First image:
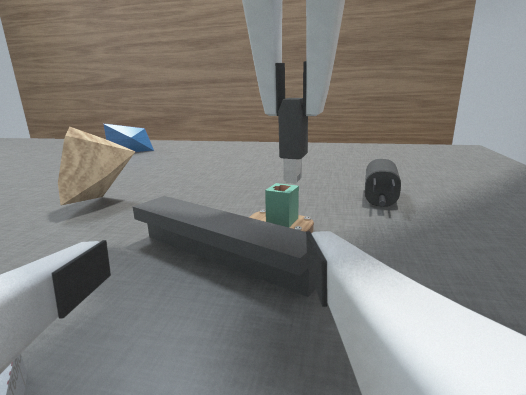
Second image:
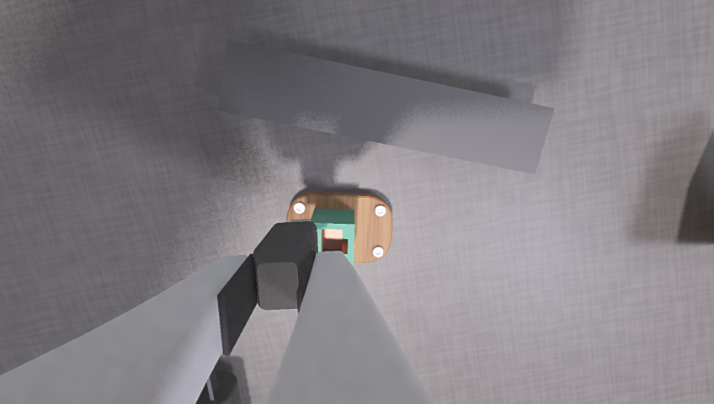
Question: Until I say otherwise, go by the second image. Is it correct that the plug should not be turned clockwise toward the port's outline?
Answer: No
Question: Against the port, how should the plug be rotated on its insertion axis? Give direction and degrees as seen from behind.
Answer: Clockwise 5°
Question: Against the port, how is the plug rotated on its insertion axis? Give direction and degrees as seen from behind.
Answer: Anticlockwise 5°
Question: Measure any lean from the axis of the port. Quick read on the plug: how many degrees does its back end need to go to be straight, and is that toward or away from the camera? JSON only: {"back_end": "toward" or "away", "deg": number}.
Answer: {"back_end": "away", "deg": 3}
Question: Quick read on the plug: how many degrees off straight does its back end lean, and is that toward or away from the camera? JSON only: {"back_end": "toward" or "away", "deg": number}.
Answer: {"back_end": "toward", "deg": 3}
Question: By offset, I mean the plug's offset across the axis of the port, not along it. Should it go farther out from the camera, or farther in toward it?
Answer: Farther out from the camera, 3.6 mm.
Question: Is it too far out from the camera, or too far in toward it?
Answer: Too far in toward the camera, 3.6 mm.
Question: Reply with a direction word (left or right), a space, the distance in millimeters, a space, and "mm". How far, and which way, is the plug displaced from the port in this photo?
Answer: left 10.8 mm
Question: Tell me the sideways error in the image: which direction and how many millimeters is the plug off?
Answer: Left, 10.8 mm
